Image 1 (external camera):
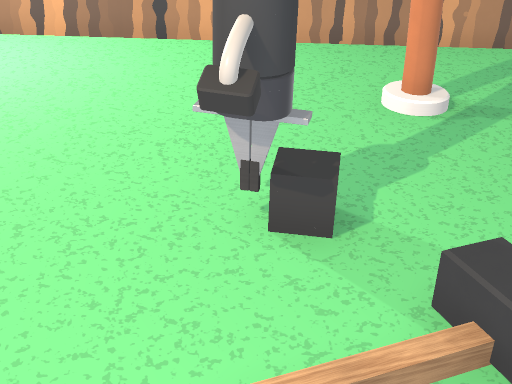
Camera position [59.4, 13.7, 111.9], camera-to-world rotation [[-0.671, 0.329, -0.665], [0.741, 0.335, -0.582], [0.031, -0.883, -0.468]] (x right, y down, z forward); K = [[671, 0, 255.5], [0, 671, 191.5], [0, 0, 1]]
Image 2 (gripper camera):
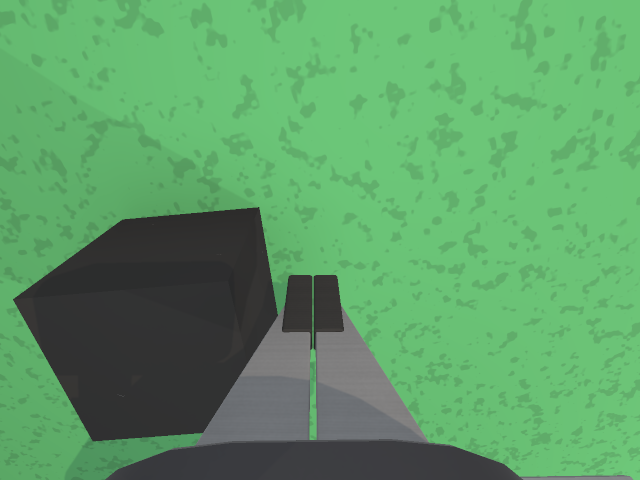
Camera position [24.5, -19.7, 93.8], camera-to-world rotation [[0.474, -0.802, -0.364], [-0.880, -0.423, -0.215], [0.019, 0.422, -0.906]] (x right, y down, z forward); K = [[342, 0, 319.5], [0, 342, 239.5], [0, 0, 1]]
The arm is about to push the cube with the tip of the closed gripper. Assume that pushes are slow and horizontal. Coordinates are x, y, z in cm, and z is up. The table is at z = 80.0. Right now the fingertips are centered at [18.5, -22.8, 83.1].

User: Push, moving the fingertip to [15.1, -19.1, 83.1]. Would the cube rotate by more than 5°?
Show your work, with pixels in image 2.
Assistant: The push goes from [313, 283] to [184, 314].
In image 2, it goes mostly left.
The center of mass is at [184, 312].
The push's line passes through the center of mass.
Pushing left, through the center of mass, slides it with almost no turn.
Answer: No
